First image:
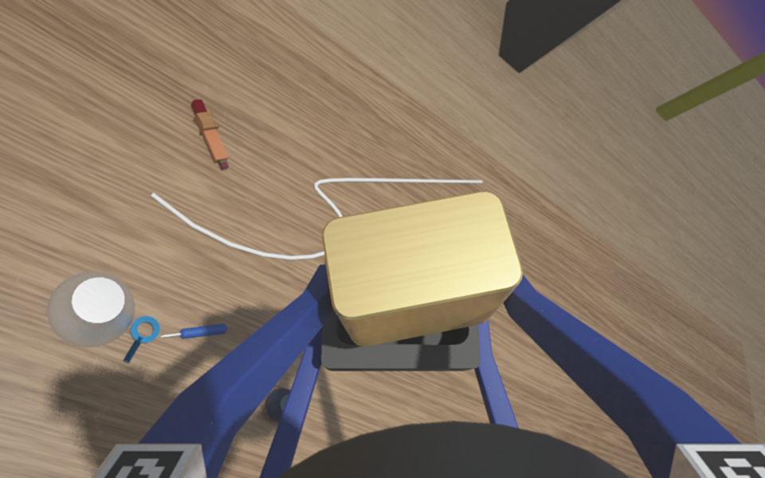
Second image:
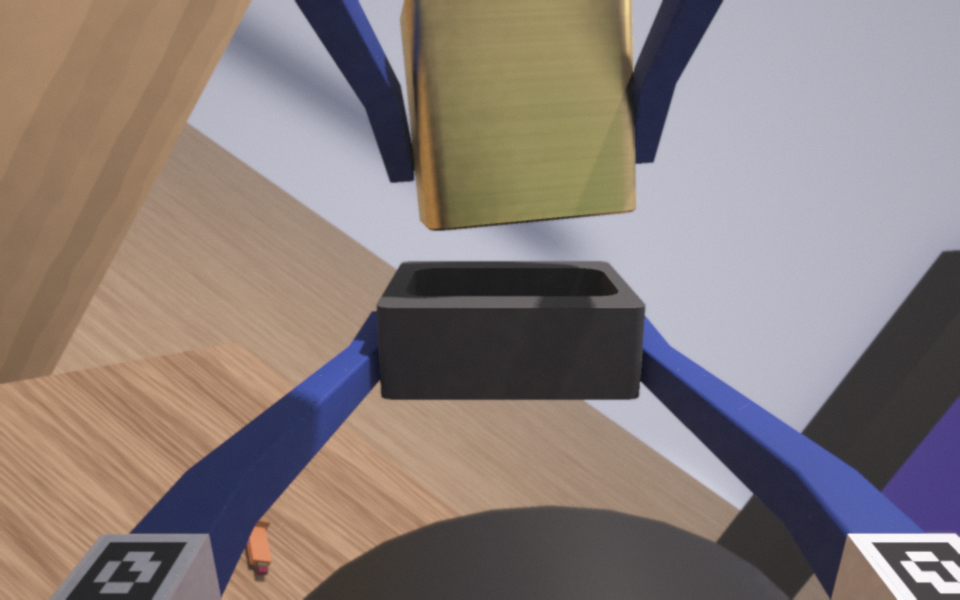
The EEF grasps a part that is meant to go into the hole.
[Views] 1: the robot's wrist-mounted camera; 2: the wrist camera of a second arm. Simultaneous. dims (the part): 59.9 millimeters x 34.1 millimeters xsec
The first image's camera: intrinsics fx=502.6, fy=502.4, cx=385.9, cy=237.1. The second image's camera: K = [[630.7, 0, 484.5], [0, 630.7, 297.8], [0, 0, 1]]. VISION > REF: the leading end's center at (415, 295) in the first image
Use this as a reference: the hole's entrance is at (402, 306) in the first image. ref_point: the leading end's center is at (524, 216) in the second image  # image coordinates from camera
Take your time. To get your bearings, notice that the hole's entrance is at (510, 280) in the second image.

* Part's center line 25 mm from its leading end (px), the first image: (417, 280)
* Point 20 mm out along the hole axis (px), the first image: (406, 297)
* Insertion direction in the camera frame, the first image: [-0.05, 0.30, 0.95]
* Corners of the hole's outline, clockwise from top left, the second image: (416, 268), (600, 268), (623, 296), (402, 296)
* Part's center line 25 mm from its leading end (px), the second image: (518, 129)
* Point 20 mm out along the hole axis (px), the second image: (511, 214)
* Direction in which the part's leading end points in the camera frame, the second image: [0.08, 0.97, 0.22]
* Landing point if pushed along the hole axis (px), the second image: (523, 280)
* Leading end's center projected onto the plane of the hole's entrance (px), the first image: (410, 303)

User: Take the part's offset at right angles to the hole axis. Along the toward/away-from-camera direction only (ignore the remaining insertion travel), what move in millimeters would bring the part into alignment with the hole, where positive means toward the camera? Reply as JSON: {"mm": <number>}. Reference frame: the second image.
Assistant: {"mm": 1.3}

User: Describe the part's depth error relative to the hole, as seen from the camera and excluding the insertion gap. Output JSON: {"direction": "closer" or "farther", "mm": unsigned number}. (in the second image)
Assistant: {"direction": "farther", "mm": 1.3}

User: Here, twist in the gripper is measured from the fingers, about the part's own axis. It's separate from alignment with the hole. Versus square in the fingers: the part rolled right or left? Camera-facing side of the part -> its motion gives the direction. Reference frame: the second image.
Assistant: Right

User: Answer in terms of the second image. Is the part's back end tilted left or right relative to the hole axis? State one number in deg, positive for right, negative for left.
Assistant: -5

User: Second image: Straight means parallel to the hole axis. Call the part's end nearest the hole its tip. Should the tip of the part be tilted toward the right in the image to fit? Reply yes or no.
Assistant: no

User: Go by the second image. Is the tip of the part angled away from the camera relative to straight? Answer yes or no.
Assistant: no

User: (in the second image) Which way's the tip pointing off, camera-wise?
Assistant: Toward the camera.

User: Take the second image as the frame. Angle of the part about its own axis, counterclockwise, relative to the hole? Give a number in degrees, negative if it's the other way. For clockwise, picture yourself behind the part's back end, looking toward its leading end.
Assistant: 11

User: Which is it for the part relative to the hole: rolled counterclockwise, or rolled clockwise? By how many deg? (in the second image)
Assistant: 11 degrees counterclockwise

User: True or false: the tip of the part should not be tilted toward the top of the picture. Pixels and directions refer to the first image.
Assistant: False

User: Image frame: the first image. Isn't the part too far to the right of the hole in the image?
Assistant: Yes

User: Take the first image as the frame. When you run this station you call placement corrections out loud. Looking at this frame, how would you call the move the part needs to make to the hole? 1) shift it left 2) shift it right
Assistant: 1
